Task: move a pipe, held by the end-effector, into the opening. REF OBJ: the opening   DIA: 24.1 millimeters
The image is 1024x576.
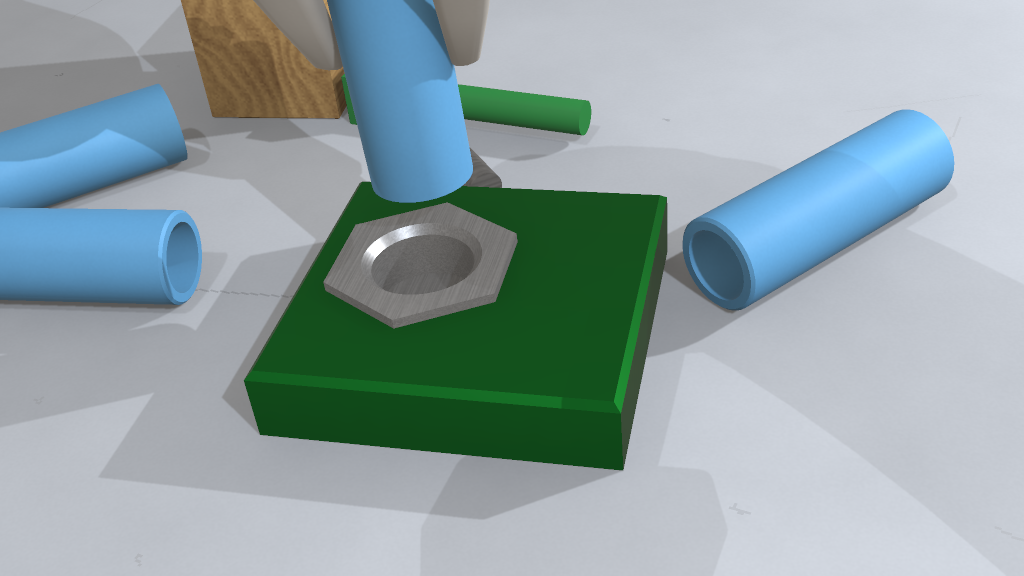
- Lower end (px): [422, 175]
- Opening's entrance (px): [421, 257]
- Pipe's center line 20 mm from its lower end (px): [405, 97]
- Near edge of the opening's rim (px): [426, 287]
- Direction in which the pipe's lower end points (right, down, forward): [0.14, 0.81, 0.57]

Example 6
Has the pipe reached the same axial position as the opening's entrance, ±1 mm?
No
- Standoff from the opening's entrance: 14.5 mm
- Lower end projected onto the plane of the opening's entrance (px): [430, 227]
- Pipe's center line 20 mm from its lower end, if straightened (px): [410, 98]

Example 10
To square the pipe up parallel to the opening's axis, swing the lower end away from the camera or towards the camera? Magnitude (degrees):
3 degrees away

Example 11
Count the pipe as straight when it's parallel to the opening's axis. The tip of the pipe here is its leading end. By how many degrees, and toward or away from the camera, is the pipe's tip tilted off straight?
3 degrees, toward the camera.

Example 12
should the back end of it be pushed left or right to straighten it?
right

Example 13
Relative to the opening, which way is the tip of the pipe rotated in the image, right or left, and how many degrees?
Right, 3 degrees

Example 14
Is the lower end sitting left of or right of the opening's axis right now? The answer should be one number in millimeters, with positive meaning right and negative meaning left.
3.2

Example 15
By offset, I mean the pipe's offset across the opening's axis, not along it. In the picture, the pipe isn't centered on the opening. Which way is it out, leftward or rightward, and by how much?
Rightward, 3.2 mm

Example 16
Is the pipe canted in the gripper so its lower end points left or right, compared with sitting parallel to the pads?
Right

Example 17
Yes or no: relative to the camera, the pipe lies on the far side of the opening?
Yes

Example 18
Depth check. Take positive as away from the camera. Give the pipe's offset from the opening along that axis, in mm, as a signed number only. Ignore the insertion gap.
+11.8
